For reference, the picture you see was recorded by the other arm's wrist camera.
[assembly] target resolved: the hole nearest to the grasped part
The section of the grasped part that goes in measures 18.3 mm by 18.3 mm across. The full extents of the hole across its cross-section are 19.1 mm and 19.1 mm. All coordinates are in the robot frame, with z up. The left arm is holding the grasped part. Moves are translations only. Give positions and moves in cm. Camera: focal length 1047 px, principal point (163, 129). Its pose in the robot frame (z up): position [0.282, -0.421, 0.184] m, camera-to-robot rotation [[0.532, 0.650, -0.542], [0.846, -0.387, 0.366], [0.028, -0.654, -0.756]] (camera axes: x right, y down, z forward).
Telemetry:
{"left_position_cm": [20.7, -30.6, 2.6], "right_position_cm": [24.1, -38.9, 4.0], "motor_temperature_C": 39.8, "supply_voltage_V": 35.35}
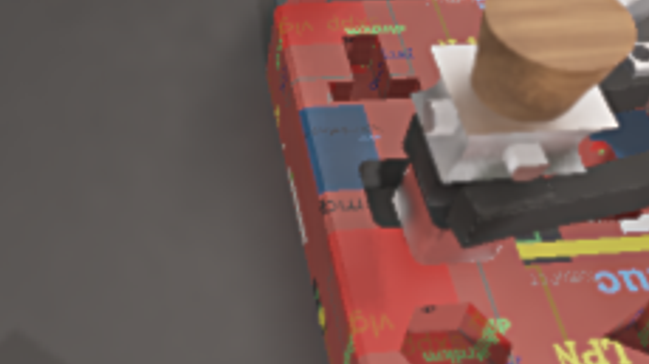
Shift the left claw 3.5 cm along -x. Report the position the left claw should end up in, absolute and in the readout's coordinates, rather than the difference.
[17.2, -30.6, 2.6]
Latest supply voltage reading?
35.35 V
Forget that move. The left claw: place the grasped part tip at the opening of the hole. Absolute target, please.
[19.5, -30.4, 2.4]
